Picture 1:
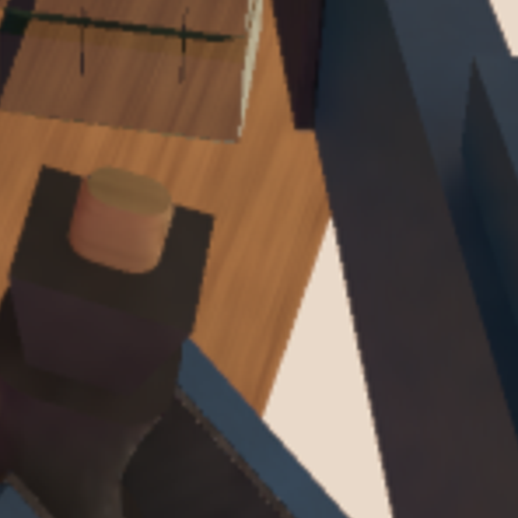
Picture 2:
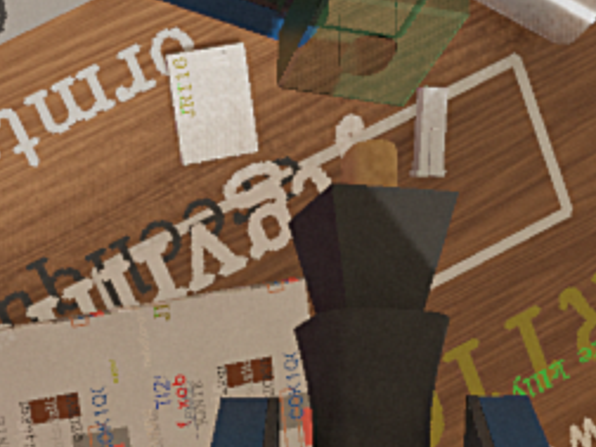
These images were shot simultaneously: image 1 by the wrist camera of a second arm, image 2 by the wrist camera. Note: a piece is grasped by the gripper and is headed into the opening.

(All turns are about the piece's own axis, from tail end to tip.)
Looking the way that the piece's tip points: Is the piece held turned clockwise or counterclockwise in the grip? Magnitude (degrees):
18° clockwise
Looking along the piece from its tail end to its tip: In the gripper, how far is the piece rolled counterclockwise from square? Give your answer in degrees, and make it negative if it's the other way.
-18
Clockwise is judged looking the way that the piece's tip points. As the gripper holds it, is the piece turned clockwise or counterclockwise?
clockwise
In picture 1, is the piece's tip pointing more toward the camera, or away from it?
toward
